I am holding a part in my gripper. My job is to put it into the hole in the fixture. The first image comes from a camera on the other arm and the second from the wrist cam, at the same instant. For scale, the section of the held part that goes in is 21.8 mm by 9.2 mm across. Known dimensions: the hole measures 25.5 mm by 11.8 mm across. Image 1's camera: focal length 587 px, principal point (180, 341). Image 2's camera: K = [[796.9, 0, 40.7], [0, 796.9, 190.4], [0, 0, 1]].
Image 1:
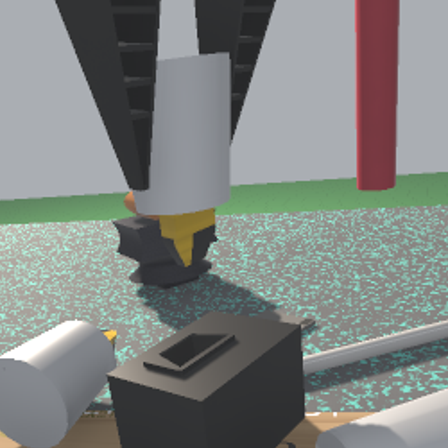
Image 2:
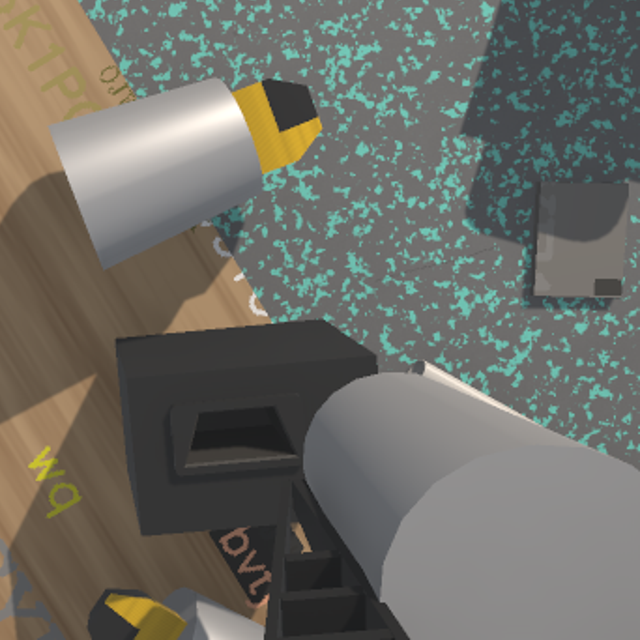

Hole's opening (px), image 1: (190, 346)
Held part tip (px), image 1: (190, 261)
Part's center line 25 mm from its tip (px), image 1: (181, 190)
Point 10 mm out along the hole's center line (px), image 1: (186, 319)
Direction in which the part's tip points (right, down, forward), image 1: [0.13, 0.91, 0.40]
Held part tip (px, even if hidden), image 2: (350, 418)
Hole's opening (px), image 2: (239, 435)
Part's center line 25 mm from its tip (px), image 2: (403, 468)
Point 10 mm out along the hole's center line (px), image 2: (249, 452)
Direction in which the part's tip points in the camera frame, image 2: [0.02, -0.06, 1.00]
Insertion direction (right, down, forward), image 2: [0.02, -0.06, 1.00]
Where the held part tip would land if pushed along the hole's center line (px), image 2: (314, 383)
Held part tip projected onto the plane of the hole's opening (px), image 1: (197, 322)
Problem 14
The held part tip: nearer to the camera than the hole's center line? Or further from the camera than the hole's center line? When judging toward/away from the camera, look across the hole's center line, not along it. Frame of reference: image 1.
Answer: Further
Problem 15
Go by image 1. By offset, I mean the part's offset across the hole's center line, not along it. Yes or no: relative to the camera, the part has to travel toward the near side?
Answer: Yes
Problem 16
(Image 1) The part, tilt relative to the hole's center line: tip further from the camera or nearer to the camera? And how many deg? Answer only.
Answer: 0°
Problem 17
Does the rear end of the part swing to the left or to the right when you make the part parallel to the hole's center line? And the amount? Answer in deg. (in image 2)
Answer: 0°
